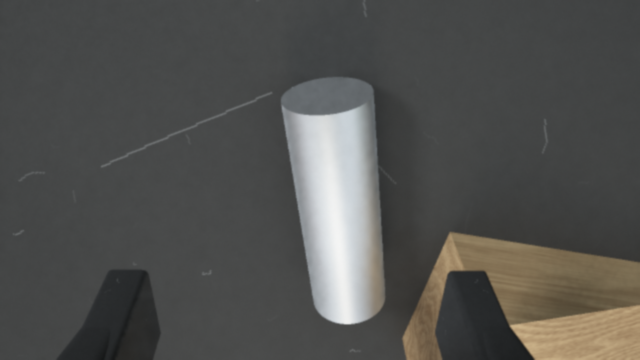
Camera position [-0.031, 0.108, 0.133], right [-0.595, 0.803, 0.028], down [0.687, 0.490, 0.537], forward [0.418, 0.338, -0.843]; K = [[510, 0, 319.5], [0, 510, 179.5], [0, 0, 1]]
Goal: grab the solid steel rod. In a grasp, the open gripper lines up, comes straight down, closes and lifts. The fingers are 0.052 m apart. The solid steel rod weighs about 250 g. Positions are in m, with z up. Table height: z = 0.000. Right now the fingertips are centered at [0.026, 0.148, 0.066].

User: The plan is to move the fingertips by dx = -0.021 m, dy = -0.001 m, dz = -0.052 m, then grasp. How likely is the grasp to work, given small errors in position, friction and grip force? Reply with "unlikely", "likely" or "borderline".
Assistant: borderline
